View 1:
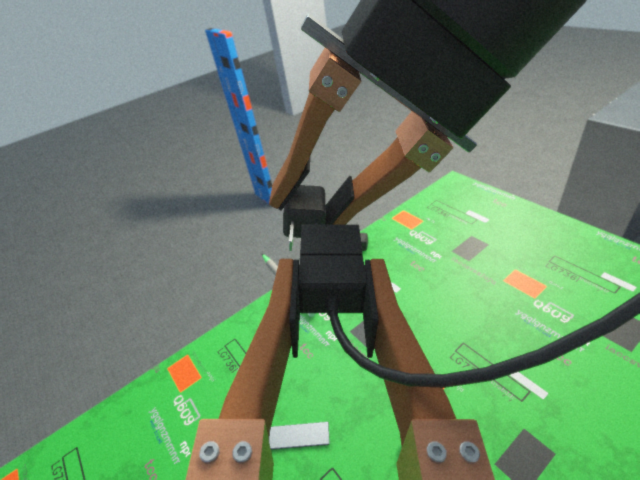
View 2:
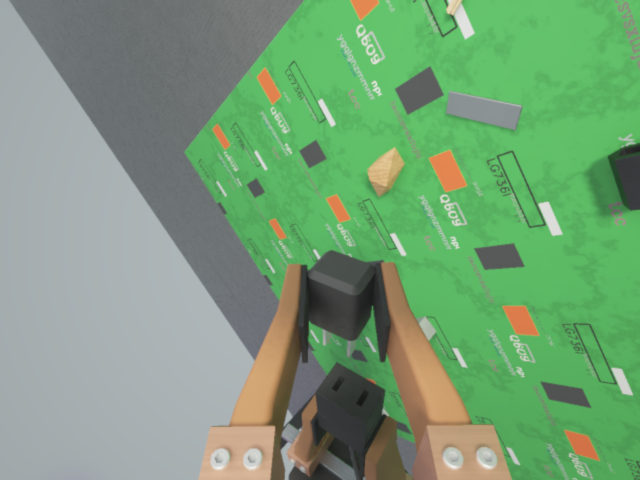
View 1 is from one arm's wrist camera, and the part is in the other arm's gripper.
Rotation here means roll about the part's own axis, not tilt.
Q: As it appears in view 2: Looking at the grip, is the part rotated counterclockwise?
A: No
